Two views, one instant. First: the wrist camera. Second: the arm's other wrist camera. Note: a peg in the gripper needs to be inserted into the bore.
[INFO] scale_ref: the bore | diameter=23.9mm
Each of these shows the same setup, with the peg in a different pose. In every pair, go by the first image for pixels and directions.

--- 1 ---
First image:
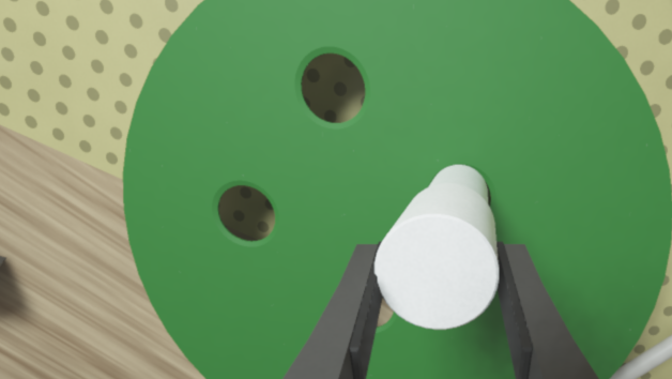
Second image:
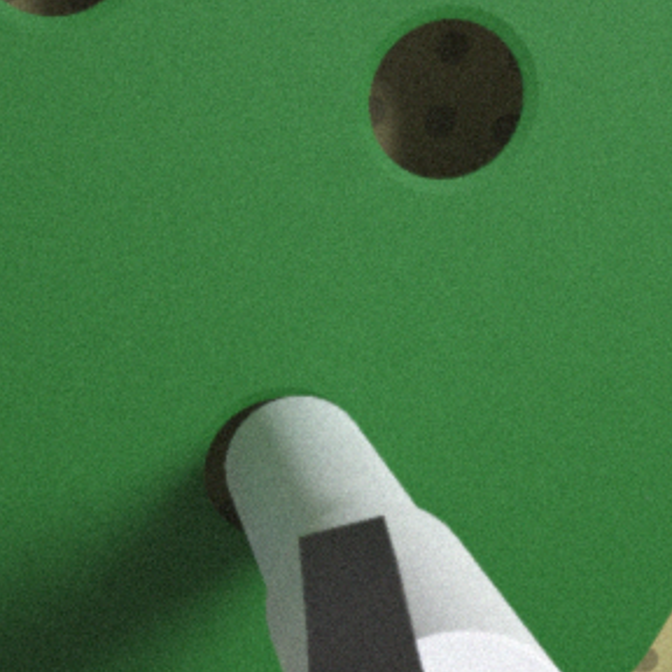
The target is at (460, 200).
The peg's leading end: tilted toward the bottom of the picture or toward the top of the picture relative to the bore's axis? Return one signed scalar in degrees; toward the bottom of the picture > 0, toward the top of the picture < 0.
0

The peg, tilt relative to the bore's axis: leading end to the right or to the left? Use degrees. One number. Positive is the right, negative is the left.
+3

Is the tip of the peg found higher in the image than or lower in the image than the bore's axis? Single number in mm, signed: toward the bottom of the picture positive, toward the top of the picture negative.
-2.7

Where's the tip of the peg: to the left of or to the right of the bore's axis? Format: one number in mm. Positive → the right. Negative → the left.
-0.8

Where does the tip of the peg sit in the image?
(458, 194)

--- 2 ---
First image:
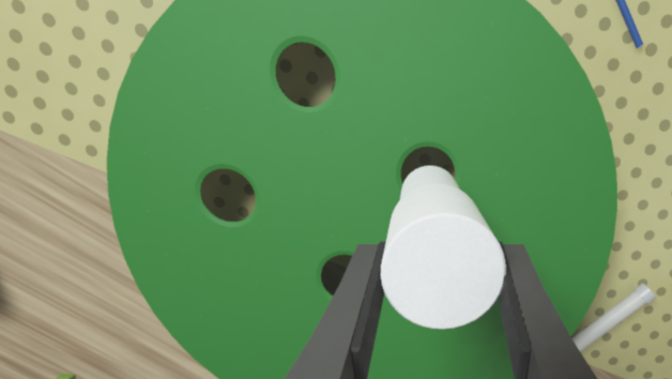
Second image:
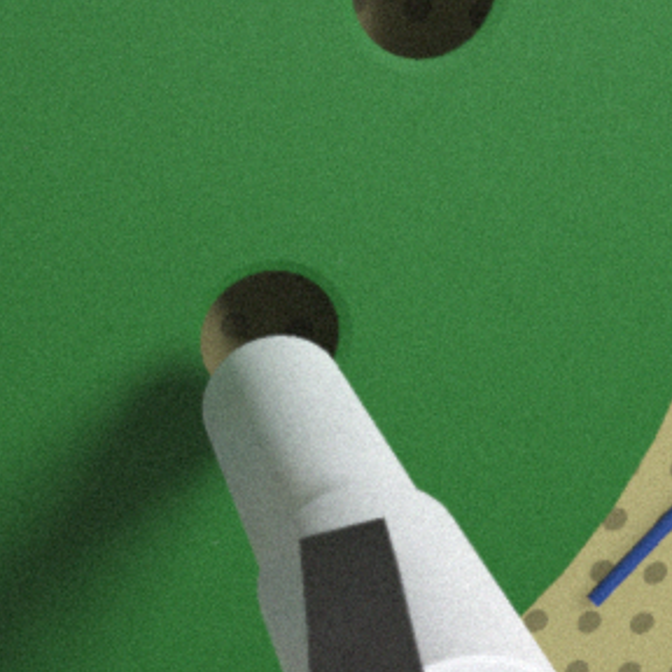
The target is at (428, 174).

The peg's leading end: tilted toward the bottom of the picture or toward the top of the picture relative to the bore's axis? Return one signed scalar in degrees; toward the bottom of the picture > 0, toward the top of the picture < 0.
0

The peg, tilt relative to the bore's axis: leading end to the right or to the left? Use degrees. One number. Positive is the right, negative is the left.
-3

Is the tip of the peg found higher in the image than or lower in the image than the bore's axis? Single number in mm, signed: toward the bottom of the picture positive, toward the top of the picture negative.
+4.5

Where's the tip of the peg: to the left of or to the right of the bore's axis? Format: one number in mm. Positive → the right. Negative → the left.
+1.1

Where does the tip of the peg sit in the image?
(430, 195)

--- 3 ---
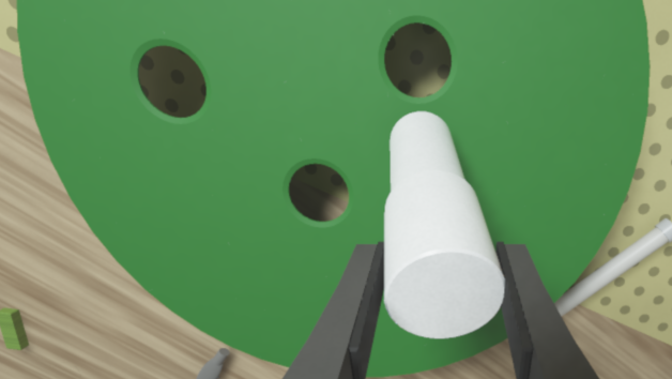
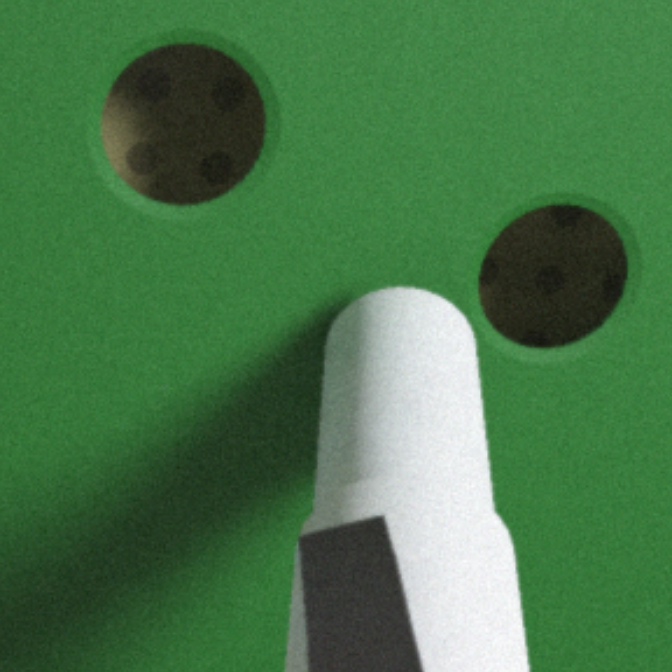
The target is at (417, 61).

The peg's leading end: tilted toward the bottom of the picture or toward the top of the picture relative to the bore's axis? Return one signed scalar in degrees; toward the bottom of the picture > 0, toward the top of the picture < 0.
-15

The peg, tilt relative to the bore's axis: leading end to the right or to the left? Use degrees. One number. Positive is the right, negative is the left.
-5

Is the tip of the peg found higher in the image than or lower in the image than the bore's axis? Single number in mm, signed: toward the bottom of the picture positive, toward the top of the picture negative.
+26.8

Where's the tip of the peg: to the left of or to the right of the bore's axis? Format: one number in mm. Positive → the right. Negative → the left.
+0.8

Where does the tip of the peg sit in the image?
(421, 142)

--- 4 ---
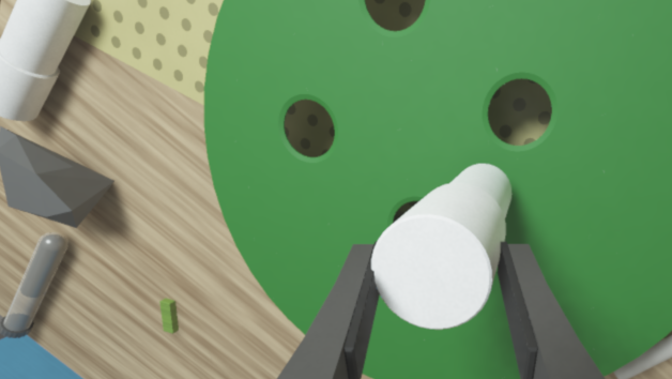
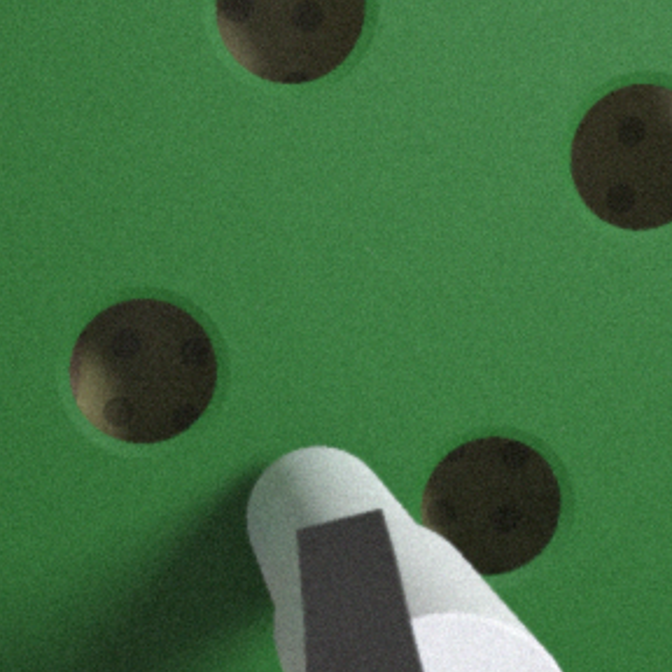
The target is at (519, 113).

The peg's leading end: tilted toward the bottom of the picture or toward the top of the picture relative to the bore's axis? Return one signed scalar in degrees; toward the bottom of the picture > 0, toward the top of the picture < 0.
0

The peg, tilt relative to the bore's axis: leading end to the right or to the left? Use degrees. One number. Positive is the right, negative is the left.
0

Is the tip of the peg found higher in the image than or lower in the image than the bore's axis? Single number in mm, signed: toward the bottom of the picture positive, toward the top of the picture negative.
+28.9

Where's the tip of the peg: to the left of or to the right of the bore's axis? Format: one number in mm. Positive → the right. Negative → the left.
-11.4

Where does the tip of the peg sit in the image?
(482, 193)

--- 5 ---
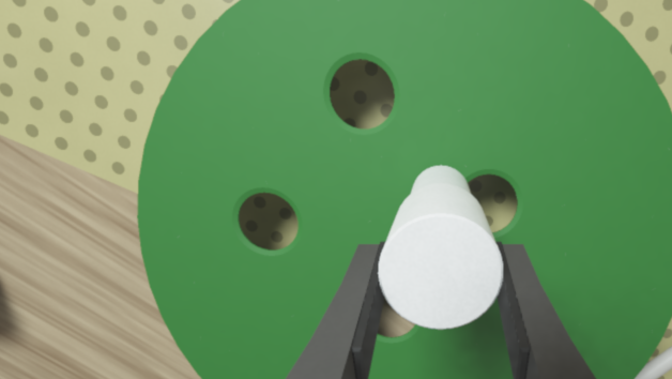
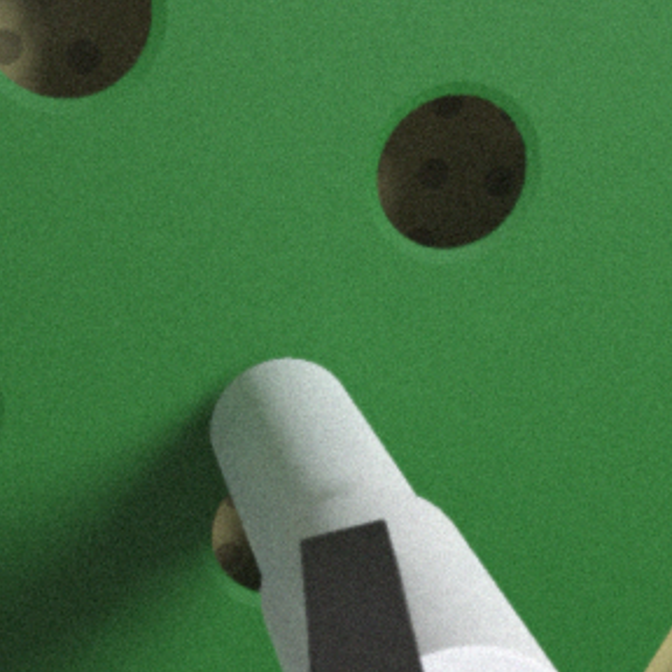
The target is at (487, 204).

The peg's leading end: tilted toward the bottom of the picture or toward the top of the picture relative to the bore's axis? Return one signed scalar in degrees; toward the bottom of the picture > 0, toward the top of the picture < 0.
-2

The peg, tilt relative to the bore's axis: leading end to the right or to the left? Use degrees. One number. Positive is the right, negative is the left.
0

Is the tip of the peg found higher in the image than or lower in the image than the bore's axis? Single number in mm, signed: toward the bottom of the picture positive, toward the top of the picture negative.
-4.3

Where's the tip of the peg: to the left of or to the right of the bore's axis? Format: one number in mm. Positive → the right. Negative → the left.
-18.7

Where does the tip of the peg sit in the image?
(440, 194)

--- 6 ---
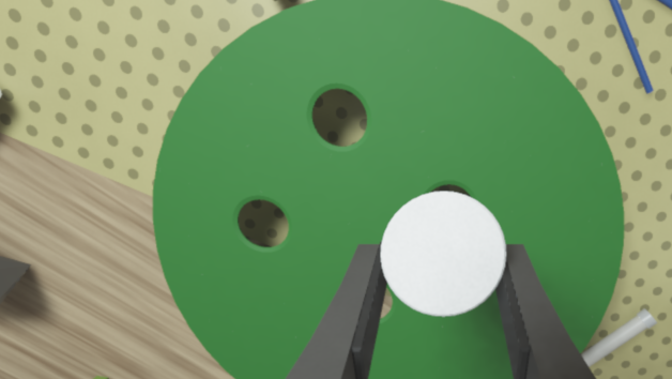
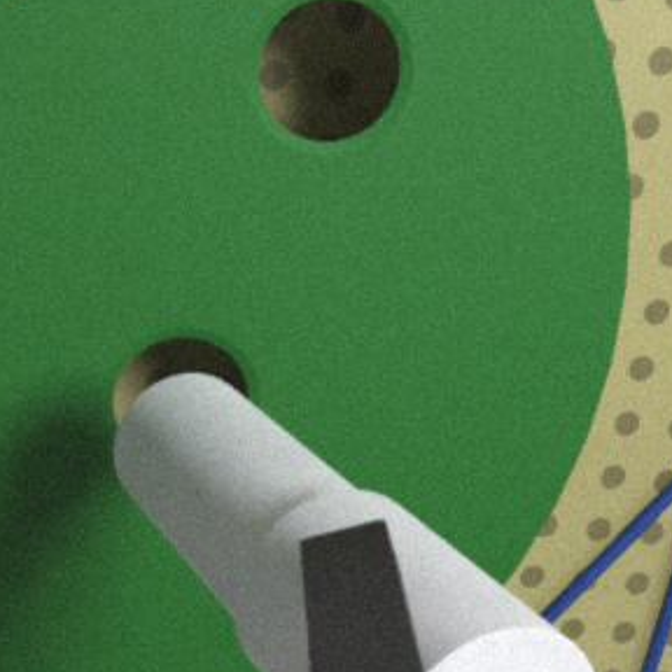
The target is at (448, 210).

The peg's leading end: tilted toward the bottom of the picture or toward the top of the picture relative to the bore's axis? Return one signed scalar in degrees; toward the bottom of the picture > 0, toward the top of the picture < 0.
+14

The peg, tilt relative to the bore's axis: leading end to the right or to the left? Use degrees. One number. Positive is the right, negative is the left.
-3

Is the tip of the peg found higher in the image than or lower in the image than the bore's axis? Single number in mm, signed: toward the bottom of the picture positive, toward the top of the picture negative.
+1.5

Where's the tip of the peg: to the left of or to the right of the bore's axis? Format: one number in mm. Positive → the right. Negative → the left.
-7.2

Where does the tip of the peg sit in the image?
(432, 233)
